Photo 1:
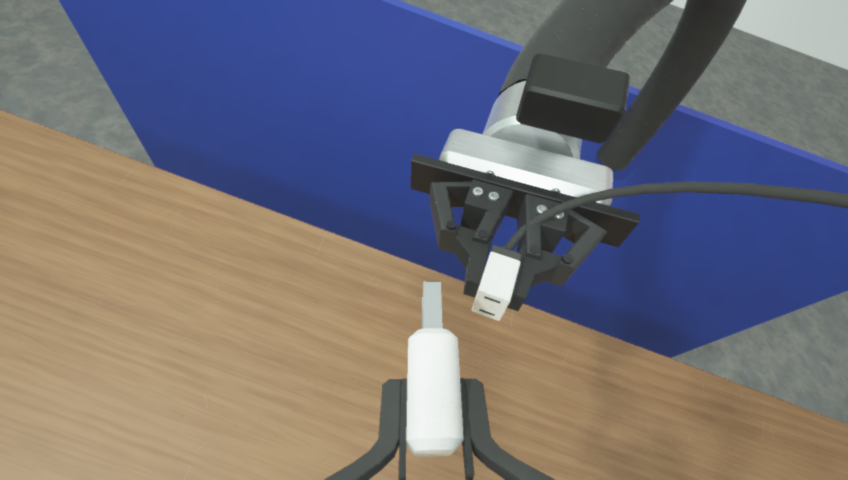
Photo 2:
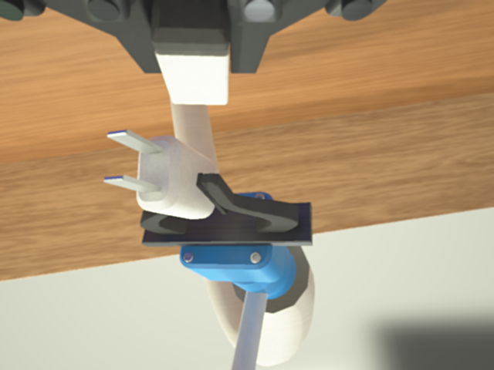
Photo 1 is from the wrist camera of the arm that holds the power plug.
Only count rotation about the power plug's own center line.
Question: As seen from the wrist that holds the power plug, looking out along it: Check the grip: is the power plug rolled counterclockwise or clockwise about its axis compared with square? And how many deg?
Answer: 0.0 deg
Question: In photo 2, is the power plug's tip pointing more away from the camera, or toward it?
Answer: toward
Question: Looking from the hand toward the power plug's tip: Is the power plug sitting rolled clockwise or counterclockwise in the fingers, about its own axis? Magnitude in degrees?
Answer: 0.0 deg
